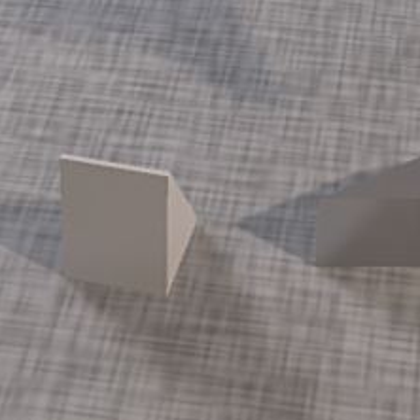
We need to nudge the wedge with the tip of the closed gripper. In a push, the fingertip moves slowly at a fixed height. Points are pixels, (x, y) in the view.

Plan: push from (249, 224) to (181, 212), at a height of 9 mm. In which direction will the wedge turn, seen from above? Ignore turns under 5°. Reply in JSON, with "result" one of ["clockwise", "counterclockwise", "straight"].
{"result": "counterclockwise"}
